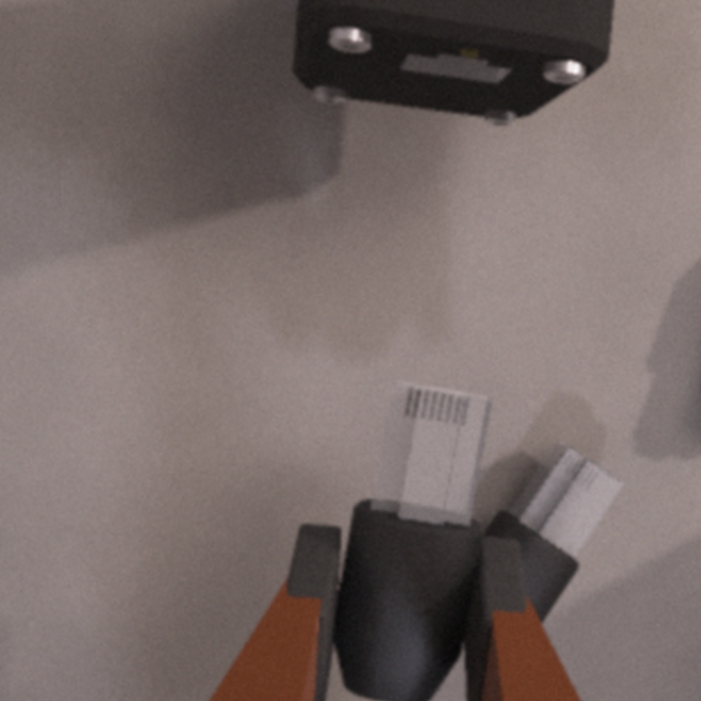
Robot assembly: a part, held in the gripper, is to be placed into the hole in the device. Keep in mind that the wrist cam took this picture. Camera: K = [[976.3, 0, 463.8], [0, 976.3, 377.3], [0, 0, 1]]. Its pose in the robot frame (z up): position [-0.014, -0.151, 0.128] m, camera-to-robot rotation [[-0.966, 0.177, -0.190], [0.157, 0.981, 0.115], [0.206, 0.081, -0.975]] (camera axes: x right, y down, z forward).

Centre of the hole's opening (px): (454, 69)
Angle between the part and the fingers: 68°
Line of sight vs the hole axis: 76°
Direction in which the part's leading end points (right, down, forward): [0.18, -0.98, -0.03]
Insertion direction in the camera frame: [0.09, -0.99, -0.06]
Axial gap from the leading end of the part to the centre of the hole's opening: 38.5 mm
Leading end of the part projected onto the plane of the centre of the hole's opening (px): (471, 59)
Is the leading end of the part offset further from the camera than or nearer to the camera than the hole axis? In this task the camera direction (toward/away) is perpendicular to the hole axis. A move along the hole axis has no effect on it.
Nearer
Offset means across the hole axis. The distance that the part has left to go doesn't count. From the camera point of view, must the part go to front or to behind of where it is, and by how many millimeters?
To behind, 5.3 mm
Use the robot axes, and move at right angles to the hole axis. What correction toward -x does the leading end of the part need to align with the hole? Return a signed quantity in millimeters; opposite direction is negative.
-0.8
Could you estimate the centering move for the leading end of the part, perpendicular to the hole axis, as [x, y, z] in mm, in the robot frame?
[0.8, -0.2, -5.6]
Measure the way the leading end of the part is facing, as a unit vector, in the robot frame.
[-0.34, -0.94, -0.02]
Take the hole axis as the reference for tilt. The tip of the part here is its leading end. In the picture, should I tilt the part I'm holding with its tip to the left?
Yes
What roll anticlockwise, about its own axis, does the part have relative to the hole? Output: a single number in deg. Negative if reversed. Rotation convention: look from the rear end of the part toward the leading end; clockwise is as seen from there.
8
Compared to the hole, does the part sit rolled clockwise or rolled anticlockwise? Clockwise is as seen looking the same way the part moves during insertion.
Anticlockwise
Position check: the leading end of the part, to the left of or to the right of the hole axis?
Right
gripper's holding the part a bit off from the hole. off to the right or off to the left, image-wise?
to the right
